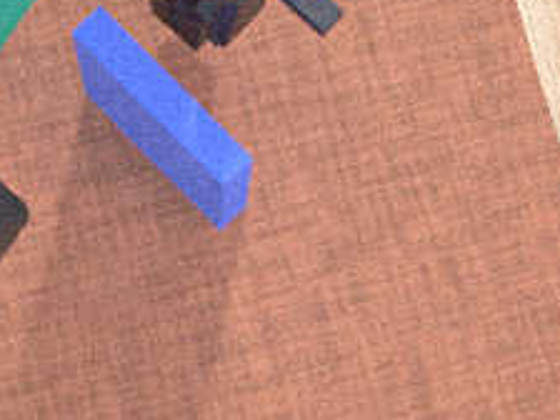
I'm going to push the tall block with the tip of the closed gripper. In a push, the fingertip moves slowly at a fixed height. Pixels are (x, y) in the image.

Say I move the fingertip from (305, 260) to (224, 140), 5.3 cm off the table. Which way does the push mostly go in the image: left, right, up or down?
up

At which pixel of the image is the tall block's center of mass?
(163, 124)

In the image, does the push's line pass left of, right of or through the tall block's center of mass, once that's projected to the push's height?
Right of it

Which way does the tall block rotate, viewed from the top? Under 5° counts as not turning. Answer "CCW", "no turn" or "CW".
CCW
